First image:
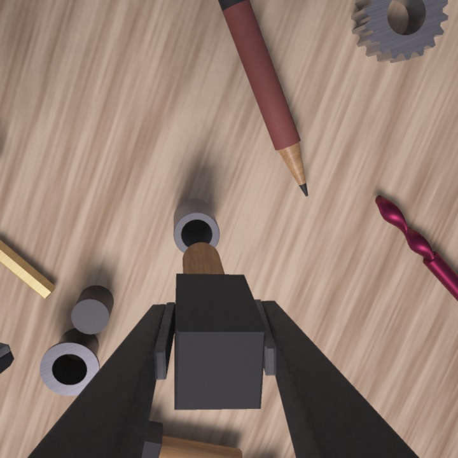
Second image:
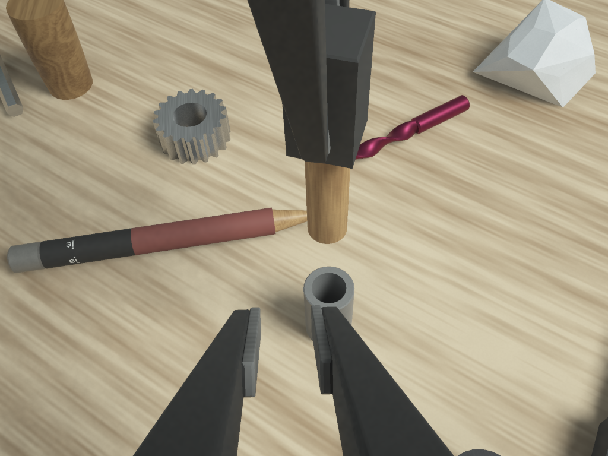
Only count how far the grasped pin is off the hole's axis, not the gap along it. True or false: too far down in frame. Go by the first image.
False
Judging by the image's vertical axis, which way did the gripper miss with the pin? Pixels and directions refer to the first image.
Up
